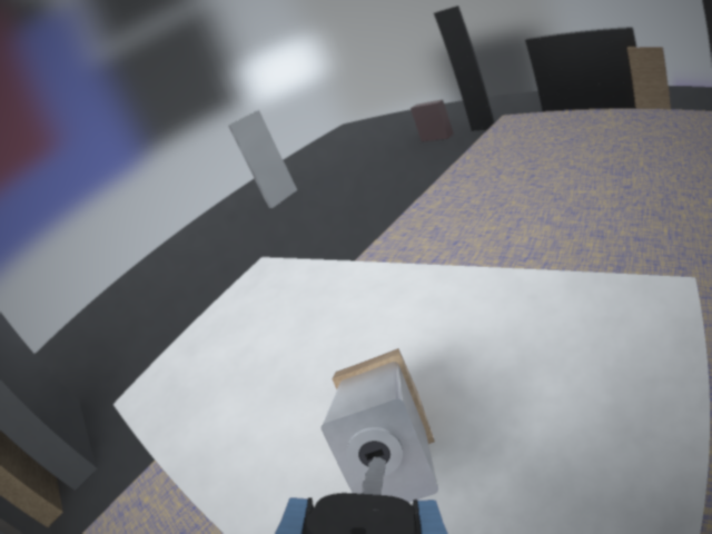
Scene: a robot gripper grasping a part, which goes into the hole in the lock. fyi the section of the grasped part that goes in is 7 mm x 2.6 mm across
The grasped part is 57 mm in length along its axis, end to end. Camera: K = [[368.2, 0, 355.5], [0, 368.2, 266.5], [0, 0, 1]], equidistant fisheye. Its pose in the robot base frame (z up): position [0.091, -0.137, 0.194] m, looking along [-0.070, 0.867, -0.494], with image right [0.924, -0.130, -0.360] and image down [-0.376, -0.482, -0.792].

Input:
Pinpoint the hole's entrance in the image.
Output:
(374, 454)
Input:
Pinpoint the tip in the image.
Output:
(376, 460)
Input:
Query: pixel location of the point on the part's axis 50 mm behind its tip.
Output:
(359, 532)
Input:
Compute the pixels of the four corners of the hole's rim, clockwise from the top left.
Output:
(364, 454), (381, 448), (384, 454), (367, 460)
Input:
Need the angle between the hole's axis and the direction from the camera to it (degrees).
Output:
29 deg
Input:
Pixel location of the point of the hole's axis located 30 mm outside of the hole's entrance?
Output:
(371, 496)
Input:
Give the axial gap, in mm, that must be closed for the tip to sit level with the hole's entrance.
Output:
10.5 mm
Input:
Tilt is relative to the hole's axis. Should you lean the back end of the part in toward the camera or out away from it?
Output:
away
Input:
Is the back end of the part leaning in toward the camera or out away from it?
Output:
toward
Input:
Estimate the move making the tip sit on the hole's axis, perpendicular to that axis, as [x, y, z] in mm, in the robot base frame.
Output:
[-2.2, -1.3, -2.1]
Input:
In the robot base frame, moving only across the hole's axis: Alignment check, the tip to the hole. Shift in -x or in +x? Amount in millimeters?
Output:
-x, 2.2 mm
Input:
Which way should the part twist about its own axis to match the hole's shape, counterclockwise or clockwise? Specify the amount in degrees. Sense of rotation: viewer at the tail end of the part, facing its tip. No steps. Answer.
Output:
Counterclockwise, 23 deg
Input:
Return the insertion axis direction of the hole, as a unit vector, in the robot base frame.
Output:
[0.00, 0.85, -0.53]
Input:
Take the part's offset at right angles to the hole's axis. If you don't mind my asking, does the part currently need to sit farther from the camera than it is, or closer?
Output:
farther
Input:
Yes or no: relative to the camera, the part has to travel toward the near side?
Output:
No
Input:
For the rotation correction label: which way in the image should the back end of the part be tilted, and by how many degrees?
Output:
Right, 3°
